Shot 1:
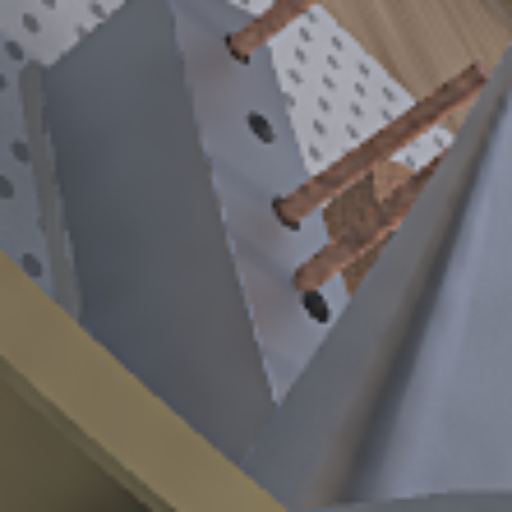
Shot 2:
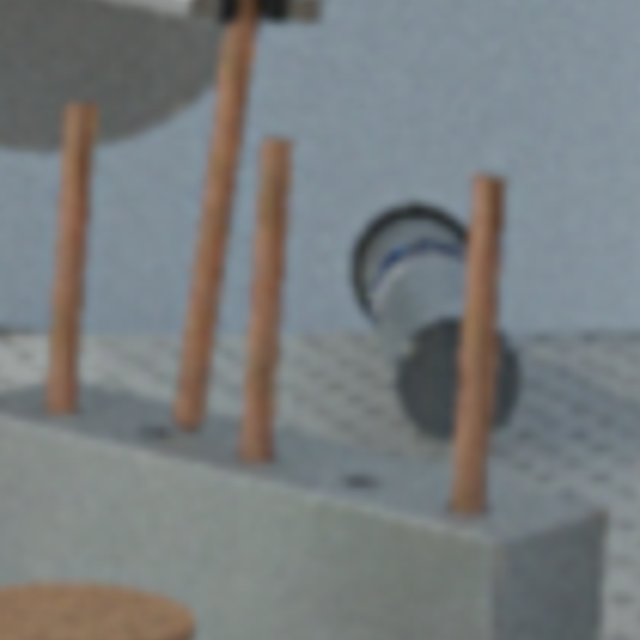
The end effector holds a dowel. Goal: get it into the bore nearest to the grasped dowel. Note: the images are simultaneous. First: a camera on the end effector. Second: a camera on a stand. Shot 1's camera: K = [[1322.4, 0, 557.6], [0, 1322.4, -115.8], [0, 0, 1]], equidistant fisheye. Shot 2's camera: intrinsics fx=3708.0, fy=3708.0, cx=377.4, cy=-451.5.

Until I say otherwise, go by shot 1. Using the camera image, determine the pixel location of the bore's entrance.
(315, 305)
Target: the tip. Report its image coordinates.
(297, 286)
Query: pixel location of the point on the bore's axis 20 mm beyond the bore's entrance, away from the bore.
(417, 238)
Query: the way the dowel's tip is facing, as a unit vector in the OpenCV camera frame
[-0.75, 0.65, 0.15]
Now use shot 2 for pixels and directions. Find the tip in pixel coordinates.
(187, 431)
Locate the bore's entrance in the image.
(156, 432)
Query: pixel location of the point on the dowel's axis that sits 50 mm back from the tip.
(239, 47)
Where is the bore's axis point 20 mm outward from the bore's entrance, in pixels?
(167, 276)
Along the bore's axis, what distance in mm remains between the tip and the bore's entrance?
0.2 mm
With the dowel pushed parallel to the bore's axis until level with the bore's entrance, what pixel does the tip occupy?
(186, 432)
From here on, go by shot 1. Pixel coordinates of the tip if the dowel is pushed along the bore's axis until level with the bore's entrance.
(297, 287)
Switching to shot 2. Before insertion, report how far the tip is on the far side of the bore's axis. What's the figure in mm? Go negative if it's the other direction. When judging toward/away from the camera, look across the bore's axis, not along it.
1.0
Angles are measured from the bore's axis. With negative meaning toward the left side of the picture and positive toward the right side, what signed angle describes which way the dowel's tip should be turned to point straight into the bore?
+4°
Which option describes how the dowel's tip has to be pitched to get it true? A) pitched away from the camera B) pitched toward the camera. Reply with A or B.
B
